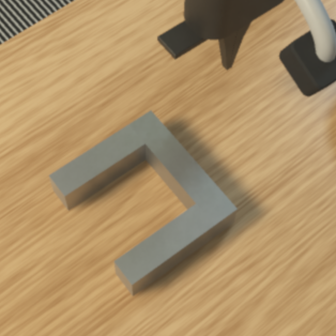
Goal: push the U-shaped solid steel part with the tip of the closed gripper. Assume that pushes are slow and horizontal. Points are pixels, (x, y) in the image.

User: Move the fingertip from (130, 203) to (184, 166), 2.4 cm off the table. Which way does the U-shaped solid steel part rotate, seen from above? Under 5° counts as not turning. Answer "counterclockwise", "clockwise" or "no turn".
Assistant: no turn
